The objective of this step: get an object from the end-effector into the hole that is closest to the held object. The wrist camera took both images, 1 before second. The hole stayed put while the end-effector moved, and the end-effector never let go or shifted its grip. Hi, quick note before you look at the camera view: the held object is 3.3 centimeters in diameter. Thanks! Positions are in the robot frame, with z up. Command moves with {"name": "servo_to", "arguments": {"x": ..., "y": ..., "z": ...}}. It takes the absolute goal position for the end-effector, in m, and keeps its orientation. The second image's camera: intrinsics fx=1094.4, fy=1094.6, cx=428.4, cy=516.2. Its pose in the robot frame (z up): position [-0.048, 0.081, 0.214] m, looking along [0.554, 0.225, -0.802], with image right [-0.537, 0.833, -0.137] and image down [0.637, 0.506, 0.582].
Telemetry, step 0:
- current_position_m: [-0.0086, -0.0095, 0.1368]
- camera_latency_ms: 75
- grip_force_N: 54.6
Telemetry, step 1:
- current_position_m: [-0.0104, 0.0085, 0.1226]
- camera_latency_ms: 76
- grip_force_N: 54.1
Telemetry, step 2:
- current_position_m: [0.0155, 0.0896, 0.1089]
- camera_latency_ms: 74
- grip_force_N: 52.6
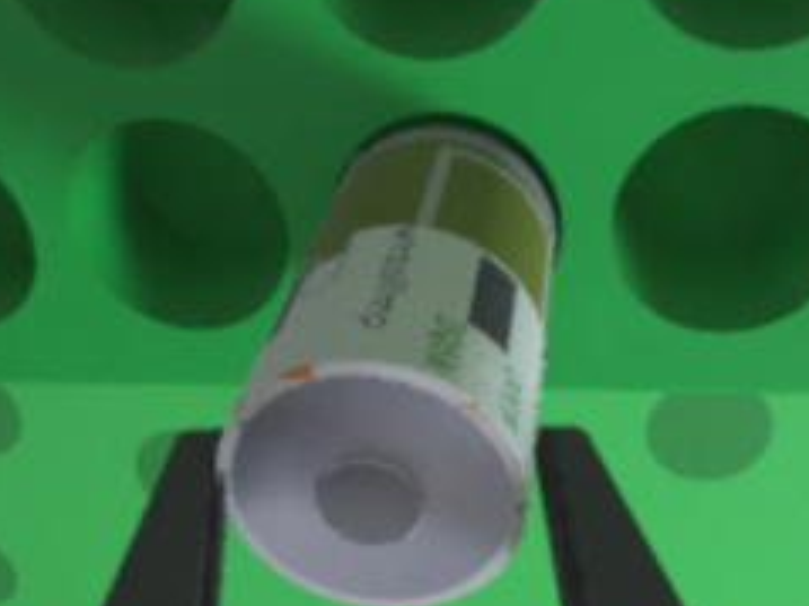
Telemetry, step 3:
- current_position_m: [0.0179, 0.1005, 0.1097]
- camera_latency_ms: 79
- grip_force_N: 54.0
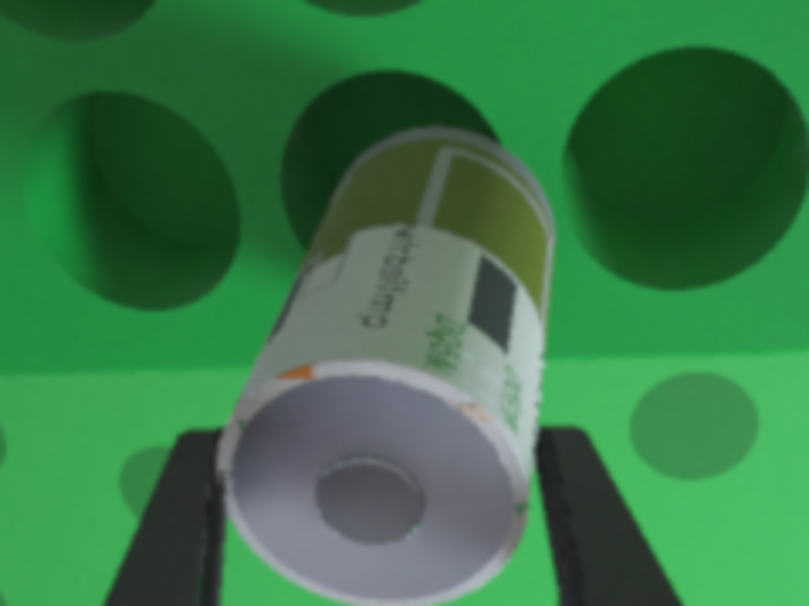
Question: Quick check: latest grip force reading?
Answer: 54.0 N
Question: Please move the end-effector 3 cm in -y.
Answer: {"name": "servo_to", "arguments": {"x": 0.0179, "y": 0.0705, "z": 0.1097}}
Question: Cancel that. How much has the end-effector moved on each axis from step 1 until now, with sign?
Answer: [0.0283, 0.0920, -0.0129]
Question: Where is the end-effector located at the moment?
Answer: [0.0179, 0.1005, 0.1097]
